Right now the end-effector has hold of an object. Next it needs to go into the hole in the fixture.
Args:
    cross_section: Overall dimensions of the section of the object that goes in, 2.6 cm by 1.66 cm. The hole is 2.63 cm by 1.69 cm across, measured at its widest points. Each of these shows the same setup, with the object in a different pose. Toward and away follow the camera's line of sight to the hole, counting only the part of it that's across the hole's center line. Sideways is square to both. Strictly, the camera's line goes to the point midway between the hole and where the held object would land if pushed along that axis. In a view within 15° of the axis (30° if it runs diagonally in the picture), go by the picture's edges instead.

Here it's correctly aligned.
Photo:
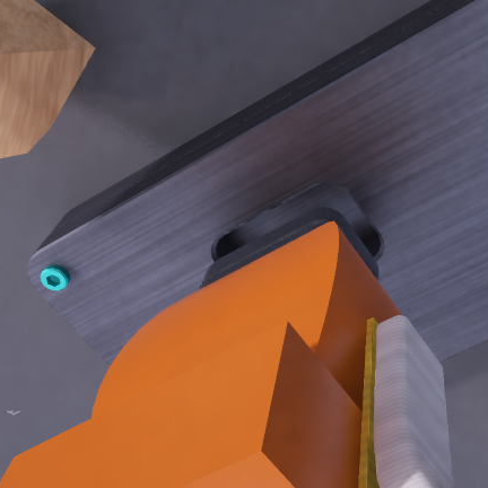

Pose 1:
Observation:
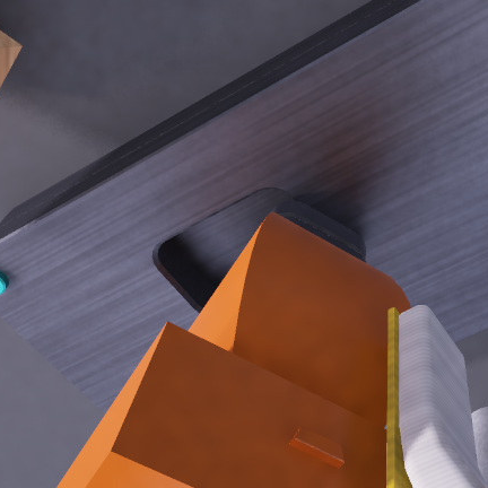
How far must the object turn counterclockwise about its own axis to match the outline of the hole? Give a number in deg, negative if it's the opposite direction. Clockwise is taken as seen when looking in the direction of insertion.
-26
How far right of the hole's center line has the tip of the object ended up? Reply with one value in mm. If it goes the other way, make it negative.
8.0
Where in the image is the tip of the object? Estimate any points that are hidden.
[289, 271]

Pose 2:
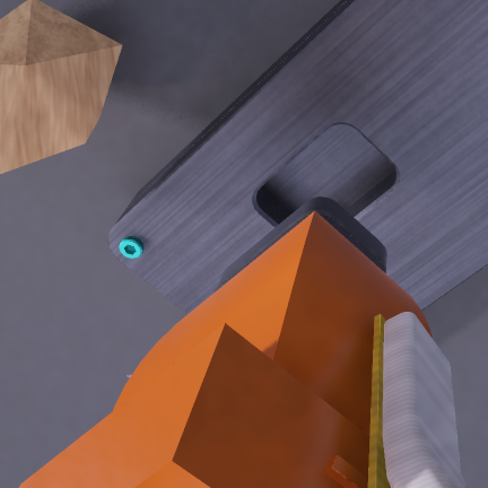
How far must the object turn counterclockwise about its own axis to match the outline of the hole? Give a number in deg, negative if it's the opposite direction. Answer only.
0
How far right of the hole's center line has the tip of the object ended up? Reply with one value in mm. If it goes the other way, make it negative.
-0.1
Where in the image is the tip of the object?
[304, 263]

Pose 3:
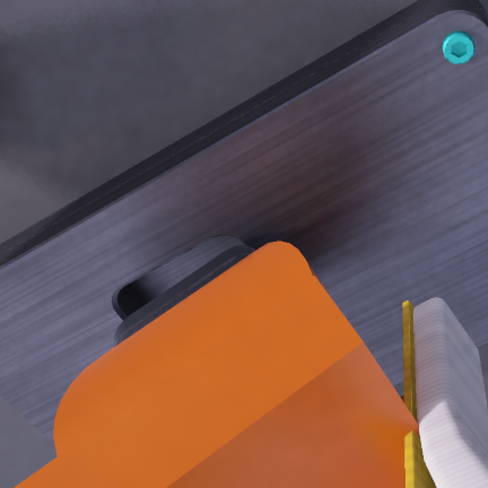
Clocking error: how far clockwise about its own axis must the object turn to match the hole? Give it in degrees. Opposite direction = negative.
-4
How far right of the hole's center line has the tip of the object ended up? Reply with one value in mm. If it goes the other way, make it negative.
2.1
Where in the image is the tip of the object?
[205, 317]

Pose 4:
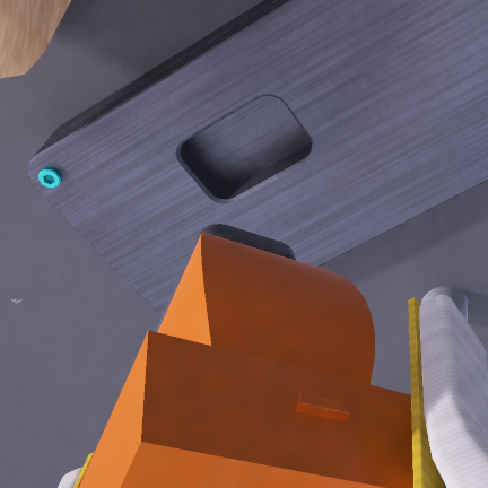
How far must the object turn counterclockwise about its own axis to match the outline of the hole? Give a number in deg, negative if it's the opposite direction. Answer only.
-32
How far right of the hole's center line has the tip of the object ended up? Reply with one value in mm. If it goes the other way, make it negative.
3.3
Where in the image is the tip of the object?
[222, 297]

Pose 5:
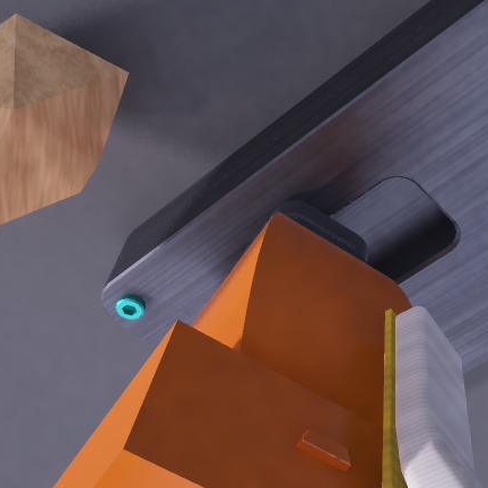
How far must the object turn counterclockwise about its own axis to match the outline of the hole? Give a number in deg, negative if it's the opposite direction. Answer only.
-15
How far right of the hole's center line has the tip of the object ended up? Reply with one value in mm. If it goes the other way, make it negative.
-12.9
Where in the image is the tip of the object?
[289, 271]

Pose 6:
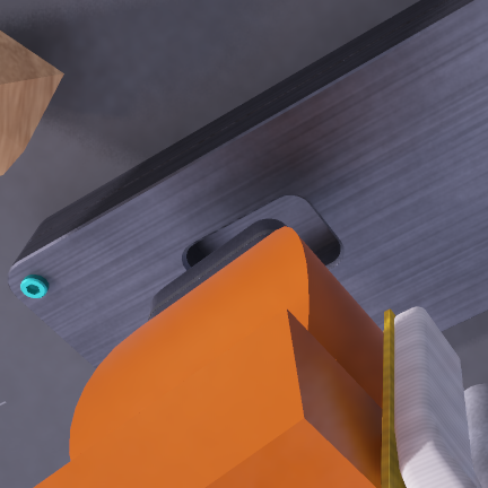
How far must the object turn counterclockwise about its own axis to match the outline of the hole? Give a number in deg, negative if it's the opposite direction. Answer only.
-2
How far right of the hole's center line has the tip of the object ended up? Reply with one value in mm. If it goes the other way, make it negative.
-2.9
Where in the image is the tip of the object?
[239, 287]

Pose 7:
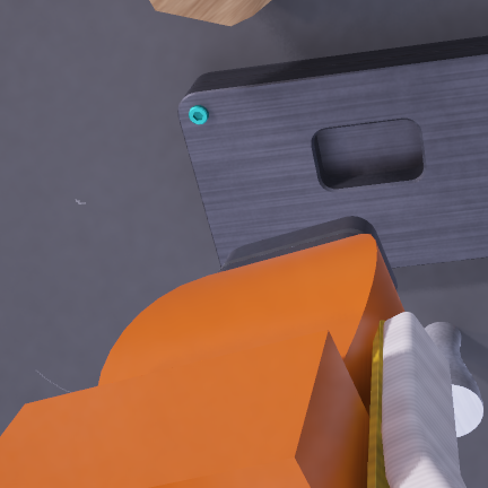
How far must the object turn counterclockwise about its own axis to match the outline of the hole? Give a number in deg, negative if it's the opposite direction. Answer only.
-12
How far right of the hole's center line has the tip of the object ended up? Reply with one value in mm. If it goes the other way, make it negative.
-8.4
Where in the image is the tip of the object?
[312, 271]
